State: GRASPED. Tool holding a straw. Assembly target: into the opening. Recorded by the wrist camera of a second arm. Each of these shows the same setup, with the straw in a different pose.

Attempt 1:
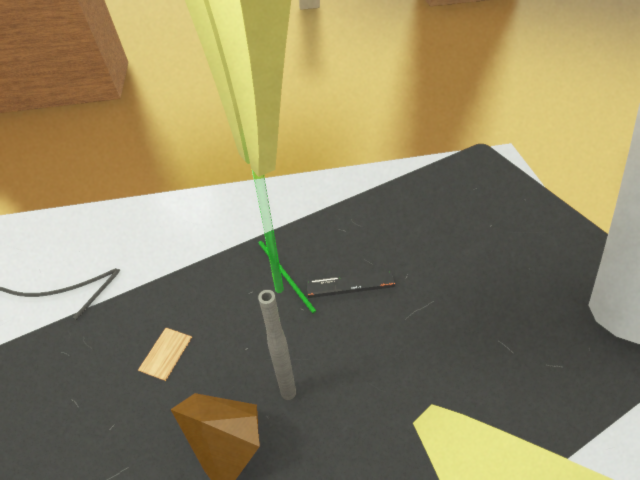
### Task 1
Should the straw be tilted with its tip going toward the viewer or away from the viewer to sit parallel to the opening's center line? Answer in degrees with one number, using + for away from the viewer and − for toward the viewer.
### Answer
0
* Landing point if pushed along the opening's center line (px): (280, 293)
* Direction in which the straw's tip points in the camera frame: [0.03, 0.64, 0.77]

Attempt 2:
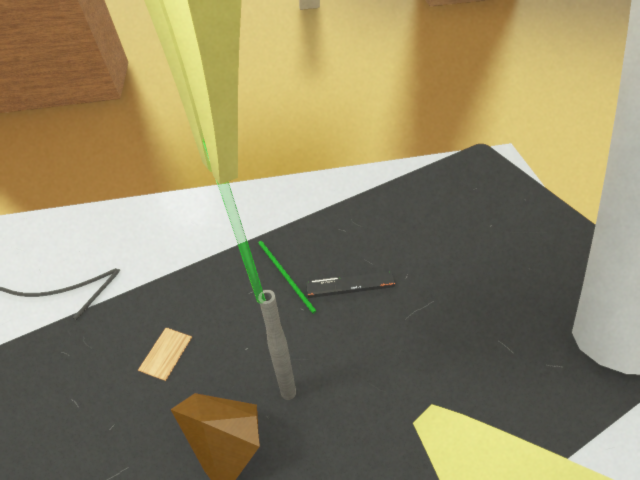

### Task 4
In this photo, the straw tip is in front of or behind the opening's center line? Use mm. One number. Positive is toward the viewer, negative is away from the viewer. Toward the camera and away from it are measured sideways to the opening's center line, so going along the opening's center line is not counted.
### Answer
5.1

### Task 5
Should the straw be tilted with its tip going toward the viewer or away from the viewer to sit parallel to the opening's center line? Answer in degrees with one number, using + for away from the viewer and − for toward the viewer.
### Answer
2
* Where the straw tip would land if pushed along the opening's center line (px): (262, 305)
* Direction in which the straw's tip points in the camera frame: [0.07, 0.65, 0.75]

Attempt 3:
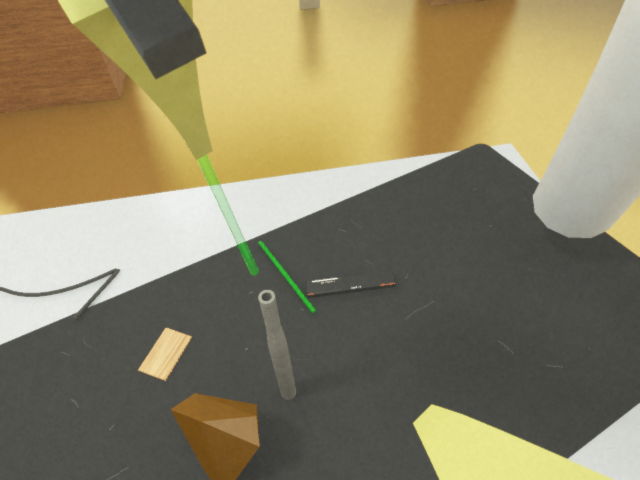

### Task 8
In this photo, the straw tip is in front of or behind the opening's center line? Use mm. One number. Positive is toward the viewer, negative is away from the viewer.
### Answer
-10.6
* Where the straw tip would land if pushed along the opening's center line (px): (257, 283)
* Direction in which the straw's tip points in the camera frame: [0.14, 0.63, 0.76]

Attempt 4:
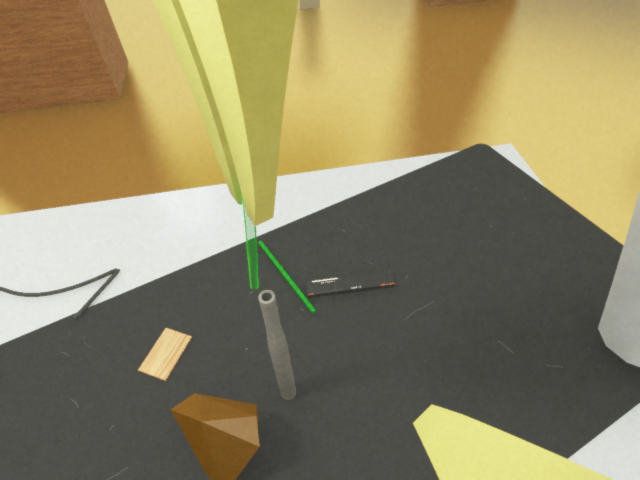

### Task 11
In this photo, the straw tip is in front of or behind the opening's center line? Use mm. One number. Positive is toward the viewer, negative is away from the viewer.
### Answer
-5.2

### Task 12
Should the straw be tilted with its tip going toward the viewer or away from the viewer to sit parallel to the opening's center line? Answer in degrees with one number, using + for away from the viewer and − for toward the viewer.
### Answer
-16
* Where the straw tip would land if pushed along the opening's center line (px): (255, 291)
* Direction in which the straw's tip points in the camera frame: [-0.12, 0.43, 0.90]

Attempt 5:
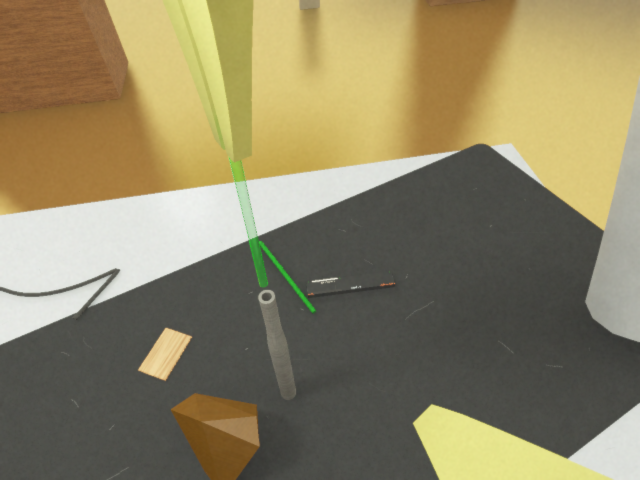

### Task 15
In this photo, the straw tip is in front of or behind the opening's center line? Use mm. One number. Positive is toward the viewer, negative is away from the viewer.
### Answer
0.0

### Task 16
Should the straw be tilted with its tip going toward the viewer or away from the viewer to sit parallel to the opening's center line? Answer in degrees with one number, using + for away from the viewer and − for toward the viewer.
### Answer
0
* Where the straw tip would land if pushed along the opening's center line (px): (266, 296)
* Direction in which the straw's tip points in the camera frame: [0.03, 0.64, 0.77]

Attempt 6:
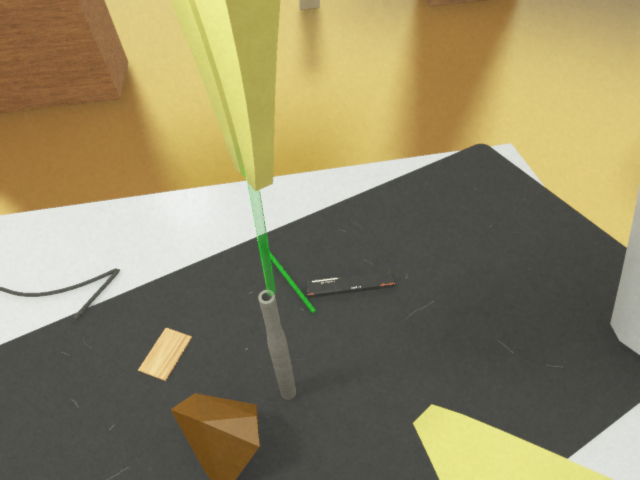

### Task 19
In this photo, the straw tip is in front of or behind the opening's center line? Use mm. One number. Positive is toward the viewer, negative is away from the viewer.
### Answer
1.1

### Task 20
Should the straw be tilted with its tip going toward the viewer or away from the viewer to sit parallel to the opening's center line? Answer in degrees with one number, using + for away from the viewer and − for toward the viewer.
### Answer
-4
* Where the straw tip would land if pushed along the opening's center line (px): (272, 297)
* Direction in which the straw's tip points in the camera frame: [-0.01, 0.59, 0.81]

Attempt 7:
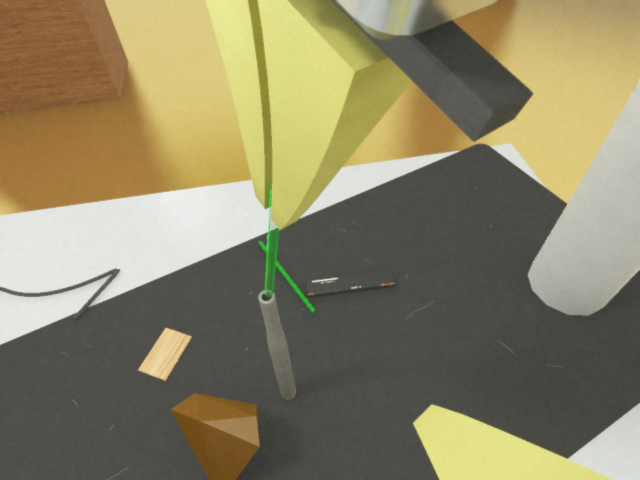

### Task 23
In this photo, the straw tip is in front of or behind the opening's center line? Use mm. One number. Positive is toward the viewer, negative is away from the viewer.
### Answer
-1.5

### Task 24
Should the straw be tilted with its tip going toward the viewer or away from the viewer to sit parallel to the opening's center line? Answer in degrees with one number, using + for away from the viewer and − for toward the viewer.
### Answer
-15
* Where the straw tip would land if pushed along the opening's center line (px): (268, 293)
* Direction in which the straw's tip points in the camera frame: [-0.13, 0.46, 0.88]

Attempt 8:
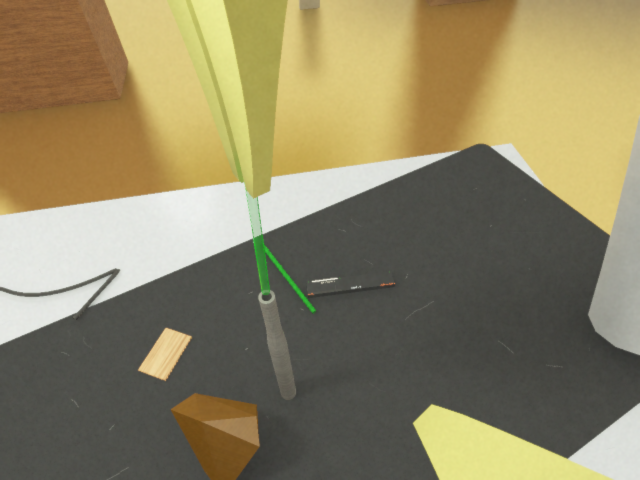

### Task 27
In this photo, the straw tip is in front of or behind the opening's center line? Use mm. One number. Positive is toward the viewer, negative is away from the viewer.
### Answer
-2.7

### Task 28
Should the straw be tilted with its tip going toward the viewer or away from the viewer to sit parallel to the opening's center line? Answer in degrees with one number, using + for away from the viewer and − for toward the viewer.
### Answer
-6
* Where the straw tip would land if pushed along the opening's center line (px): (266, 292)
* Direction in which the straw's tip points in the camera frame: [-0.04, 0.57, 0.82]
